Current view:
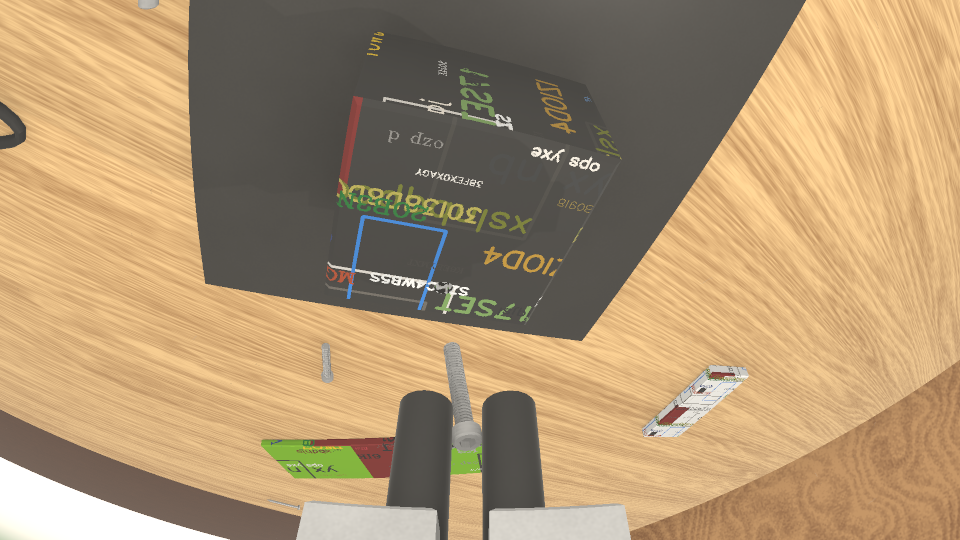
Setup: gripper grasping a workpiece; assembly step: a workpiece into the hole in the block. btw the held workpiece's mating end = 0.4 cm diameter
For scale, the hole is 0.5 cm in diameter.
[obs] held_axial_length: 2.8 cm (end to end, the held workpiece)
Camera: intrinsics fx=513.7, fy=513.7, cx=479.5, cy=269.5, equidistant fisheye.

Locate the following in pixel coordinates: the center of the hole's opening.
(443,288)

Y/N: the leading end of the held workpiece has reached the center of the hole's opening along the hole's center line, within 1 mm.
No

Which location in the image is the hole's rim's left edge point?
(434,288)

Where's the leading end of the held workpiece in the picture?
(451,347)

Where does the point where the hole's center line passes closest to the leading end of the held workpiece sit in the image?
(444,353)

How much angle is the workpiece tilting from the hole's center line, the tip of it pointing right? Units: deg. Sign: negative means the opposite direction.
-5

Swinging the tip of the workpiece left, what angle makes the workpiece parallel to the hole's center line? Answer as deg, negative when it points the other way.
-5

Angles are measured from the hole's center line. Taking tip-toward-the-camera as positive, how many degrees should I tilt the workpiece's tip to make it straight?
13 degrees

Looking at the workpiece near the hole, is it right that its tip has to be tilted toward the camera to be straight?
Yes

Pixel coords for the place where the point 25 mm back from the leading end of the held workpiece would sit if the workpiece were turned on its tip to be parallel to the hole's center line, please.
(454,444)

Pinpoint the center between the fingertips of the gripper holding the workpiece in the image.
(467,410)

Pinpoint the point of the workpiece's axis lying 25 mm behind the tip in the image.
(465,430)

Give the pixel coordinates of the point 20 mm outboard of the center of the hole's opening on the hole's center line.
(444,351)

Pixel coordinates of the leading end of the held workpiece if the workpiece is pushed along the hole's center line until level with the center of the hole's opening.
(449,282)

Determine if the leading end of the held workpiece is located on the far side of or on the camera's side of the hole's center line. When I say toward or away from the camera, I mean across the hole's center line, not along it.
Camera's side

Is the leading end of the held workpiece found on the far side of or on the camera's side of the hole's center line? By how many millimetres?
Camera's side, 2.4 mm

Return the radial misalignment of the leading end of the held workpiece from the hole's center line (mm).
3.0 mm
